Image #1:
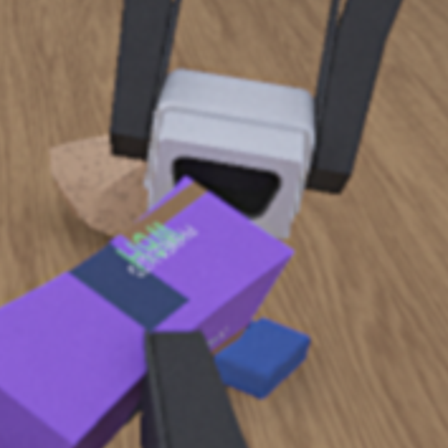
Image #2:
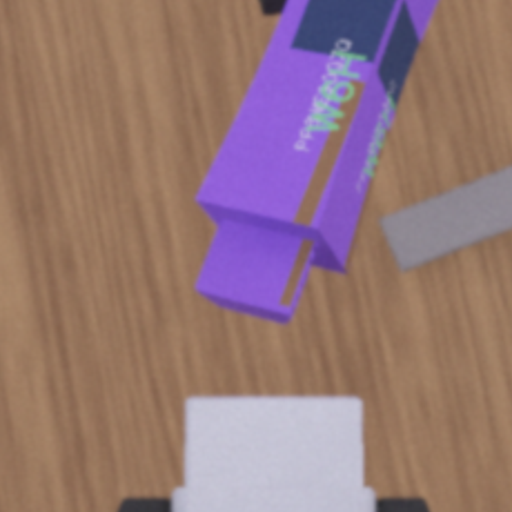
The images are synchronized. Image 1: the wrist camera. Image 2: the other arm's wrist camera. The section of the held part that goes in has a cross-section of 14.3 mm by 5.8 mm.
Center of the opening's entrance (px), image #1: (223, 188)
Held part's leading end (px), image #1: (241, 236)
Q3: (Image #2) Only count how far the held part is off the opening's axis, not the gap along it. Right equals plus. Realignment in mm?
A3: 3.6 mm
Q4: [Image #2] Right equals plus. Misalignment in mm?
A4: -3.6 mm
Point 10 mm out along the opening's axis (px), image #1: (219, 213)
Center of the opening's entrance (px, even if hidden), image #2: (273, 407)
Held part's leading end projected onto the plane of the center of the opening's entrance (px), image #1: (245, 200)
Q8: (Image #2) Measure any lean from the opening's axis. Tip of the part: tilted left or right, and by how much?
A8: Left by 20°
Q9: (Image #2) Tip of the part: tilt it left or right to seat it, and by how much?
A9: Right by 20°
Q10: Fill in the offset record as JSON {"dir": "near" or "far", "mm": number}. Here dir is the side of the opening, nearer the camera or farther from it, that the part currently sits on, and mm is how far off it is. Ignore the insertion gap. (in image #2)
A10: {"dir": "far", "mm": 1.3}
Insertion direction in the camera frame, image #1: [0.19, -0.40, 0.90]
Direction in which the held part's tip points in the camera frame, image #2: [-0.34, 0.93, -0.14]
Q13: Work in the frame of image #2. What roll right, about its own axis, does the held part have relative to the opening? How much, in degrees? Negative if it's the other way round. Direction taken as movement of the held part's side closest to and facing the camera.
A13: -18
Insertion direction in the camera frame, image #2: [0.00, 0.99, -0.17]
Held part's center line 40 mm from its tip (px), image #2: (346, 45)
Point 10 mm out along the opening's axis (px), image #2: (273, 333)
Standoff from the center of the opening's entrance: 13.7 mm
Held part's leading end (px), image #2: (246, 309)
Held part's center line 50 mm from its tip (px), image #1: (77, 365)
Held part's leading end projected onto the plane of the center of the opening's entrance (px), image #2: (246, 409)
